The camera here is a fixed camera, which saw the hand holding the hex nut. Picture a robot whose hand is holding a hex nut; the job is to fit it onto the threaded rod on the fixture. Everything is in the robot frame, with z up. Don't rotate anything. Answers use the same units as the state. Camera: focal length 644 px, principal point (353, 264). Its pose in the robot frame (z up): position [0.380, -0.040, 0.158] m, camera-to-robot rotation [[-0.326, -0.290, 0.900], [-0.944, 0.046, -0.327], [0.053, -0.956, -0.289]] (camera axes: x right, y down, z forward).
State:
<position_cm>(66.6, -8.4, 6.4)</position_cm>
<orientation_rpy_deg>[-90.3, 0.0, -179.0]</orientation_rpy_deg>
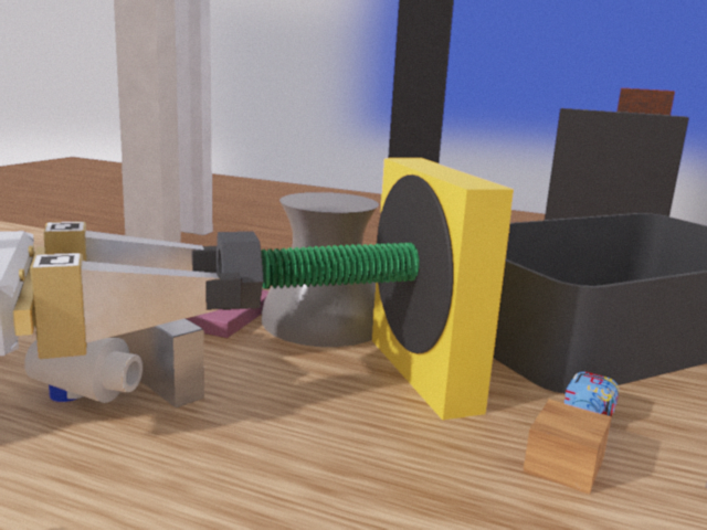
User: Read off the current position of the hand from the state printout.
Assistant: (66.6, -8.4, 6.4)
